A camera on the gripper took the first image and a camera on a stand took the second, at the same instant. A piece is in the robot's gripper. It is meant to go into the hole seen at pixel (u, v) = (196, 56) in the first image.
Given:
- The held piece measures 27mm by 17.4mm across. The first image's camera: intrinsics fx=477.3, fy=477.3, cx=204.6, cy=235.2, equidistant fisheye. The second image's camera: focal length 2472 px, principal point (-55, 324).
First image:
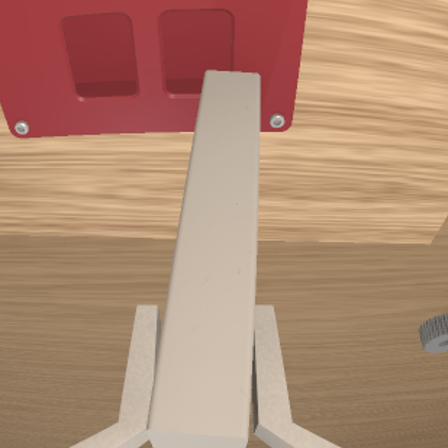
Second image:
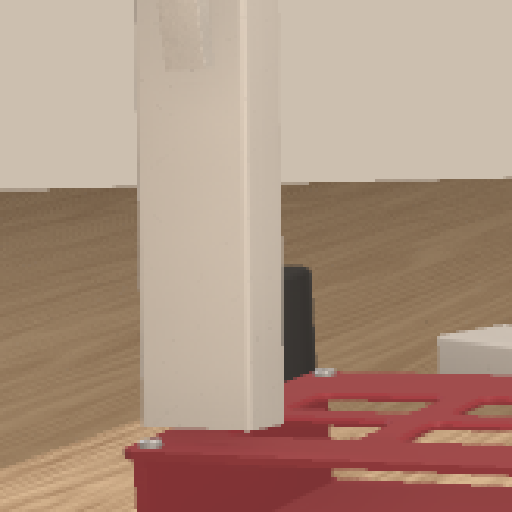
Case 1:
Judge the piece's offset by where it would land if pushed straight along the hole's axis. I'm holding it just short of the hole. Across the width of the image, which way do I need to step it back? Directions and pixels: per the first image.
To the left.
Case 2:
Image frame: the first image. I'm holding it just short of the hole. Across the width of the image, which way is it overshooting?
To the right.
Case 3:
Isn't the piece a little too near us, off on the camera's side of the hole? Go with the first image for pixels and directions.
No
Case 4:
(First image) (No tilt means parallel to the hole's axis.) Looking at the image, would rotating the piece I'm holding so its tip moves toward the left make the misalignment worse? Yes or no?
No
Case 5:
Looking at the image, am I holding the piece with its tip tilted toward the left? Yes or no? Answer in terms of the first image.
No
